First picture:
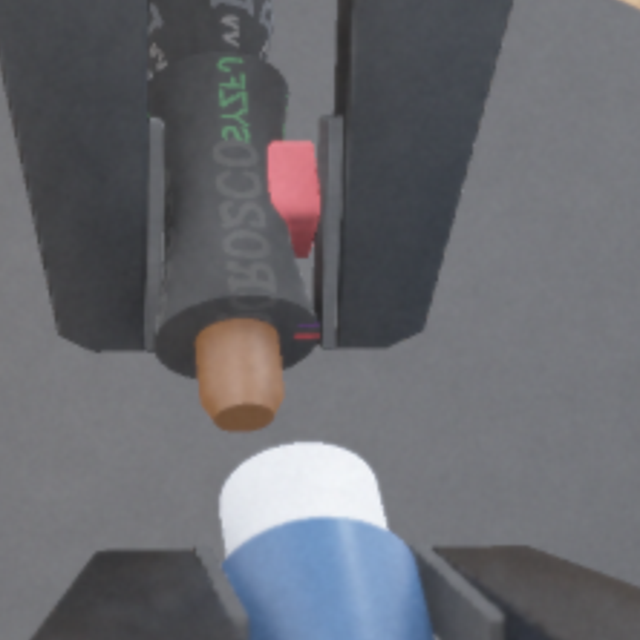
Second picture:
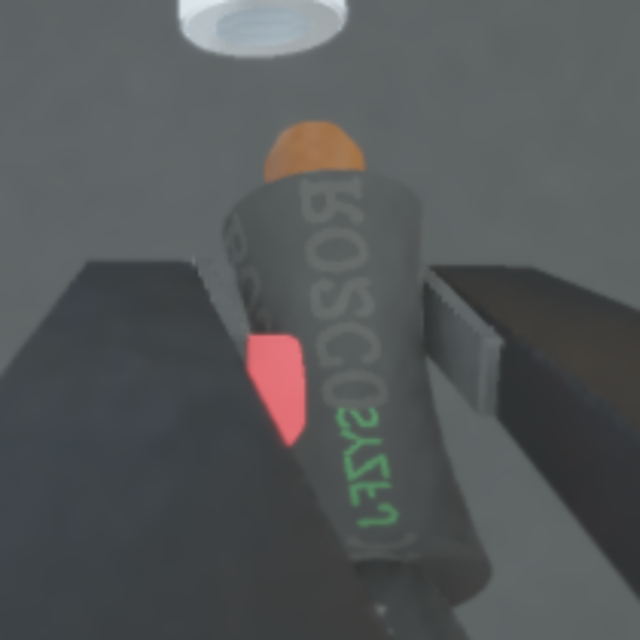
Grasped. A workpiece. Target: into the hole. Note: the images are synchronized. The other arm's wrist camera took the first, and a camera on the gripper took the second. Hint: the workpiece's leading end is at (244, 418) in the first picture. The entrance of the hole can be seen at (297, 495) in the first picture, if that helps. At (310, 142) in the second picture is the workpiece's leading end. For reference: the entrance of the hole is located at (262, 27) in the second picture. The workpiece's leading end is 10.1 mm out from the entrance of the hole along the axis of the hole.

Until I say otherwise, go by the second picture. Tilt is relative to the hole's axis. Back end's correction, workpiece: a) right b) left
b

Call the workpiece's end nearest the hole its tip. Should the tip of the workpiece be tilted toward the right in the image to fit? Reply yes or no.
yes

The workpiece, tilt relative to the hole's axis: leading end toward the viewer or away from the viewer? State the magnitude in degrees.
18° away

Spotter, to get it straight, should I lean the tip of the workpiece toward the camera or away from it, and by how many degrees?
Toward the camera, 18°
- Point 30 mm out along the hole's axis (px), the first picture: (256, 283)
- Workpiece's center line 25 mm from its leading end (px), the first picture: (222, 200)
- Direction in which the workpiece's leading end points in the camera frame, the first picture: [0.01, 0.88, -0.47]
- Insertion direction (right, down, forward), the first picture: [0.00, 0.69, -0.72]
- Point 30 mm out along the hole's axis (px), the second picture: (278, 384)
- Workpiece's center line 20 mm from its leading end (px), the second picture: (340, 357)
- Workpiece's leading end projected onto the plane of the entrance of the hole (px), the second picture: (304, 28)
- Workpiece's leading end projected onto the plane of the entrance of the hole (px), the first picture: (257, 496)

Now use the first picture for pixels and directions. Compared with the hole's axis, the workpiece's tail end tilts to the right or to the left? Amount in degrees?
3° right

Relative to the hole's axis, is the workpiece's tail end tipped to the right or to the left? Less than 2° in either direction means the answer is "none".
Right
